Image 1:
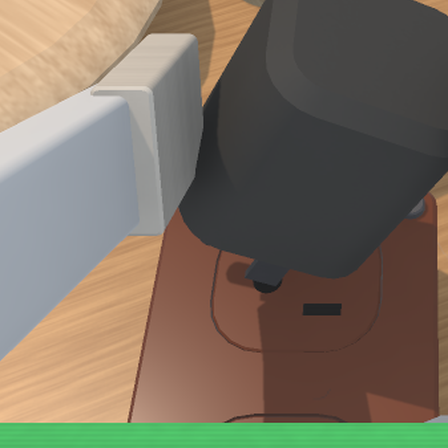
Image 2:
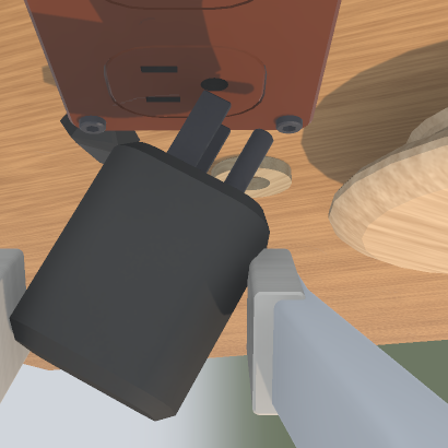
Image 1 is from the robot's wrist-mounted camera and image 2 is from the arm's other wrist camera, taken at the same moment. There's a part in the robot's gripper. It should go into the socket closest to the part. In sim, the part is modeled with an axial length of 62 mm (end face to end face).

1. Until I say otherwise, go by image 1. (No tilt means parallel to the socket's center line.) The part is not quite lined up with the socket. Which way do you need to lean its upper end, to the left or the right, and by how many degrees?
To the left, 27.8°
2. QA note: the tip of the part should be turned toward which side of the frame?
Right
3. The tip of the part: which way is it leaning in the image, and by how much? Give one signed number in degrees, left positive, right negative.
27.8°
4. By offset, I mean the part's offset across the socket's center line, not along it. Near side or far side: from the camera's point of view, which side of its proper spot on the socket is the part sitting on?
Far side
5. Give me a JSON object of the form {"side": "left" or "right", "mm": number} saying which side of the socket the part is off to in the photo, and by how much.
{"side": "left", "mm": 10}
